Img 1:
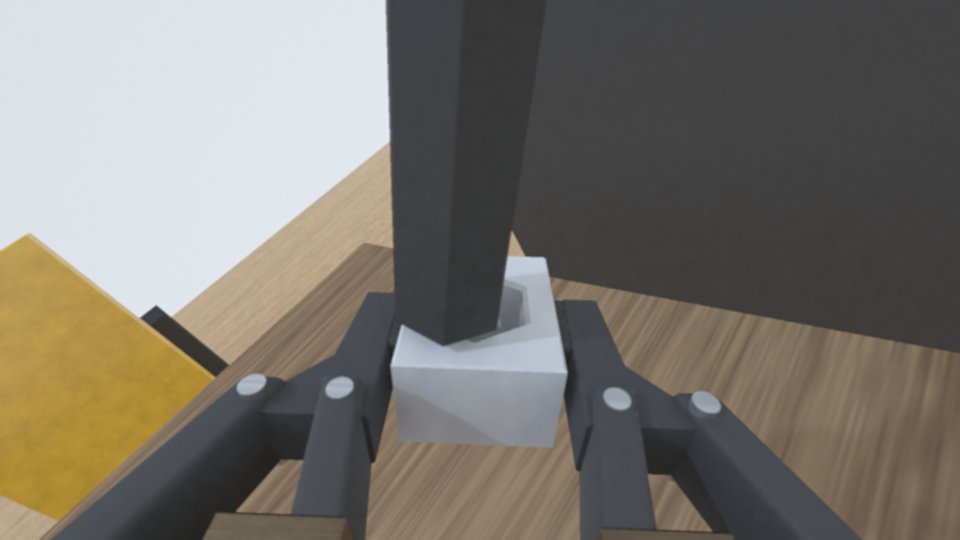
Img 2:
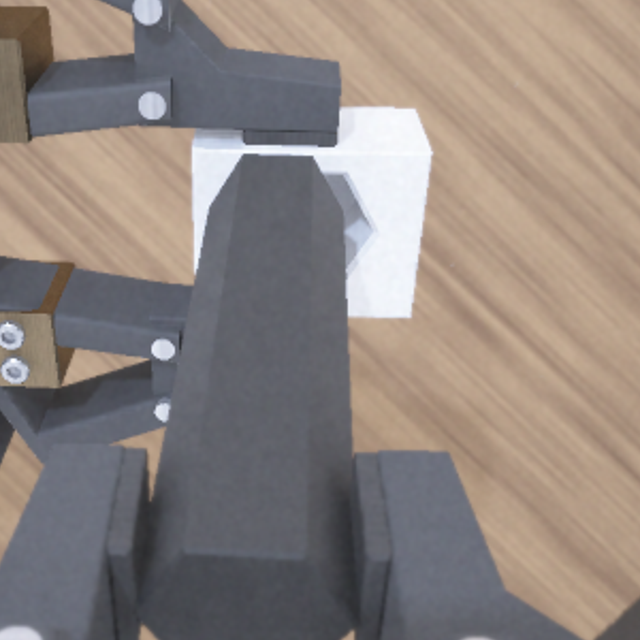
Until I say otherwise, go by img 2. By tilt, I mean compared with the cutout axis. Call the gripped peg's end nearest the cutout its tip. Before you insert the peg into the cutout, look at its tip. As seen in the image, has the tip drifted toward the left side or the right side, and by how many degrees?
The right side, 3 degrees
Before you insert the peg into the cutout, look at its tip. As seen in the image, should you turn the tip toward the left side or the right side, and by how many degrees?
The left side, 3 degrees
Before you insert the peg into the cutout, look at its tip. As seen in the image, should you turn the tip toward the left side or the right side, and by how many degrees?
The left side, 3 degrees
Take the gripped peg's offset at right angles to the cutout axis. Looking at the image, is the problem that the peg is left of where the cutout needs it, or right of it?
It's left of it.
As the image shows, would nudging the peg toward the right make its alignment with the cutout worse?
No
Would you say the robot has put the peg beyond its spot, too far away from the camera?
No
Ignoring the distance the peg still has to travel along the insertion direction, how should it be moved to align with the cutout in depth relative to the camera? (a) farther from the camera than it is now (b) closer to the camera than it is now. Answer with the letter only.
a
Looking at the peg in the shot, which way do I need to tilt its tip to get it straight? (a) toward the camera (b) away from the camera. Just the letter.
b
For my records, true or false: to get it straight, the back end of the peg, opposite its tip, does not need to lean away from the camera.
True
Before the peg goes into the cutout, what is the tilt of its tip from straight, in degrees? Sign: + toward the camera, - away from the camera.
+3°
